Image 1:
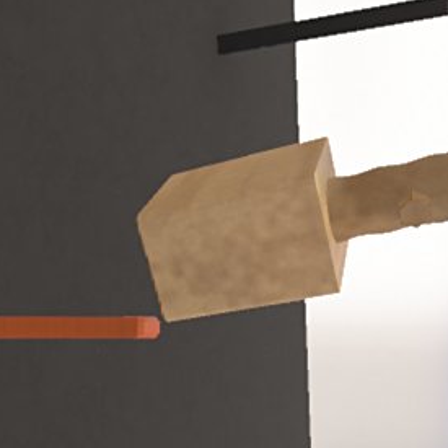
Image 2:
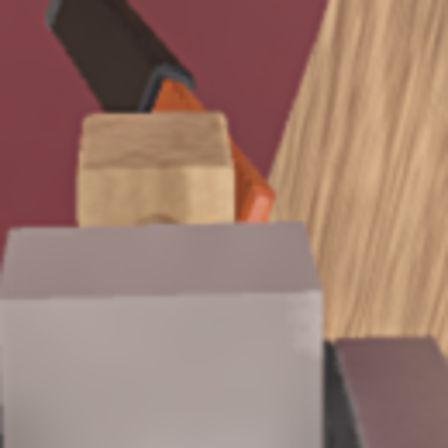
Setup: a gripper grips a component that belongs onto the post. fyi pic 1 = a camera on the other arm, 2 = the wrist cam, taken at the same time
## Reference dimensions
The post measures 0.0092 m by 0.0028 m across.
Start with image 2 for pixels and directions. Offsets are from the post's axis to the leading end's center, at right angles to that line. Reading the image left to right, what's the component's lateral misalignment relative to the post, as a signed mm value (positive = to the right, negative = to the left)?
-10 mm

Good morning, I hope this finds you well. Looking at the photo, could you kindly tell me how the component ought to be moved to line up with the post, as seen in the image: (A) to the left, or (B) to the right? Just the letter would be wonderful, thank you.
B

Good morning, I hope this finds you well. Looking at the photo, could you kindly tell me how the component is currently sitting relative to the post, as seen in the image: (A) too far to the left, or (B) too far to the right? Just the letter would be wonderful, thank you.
A

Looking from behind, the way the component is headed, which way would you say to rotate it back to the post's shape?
Clockwise.

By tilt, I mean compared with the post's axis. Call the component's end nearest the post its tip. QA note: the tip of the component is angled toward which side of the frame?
Right

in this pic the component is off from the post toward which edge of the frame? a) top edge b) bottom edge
a
